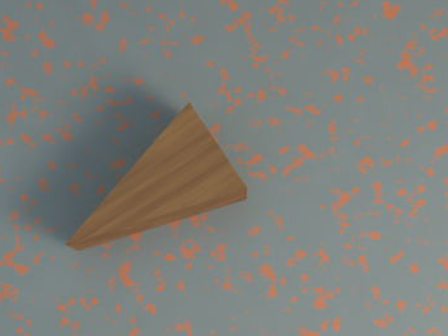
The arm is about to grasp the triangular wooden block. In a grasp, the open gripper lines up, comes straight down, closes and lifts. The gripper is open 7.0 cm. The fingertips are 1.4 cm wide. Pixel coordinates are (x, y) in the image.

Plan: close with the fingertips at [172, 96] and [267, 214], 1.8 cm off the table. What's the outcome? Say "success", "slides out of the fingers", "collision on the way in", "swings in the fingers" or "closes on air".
success
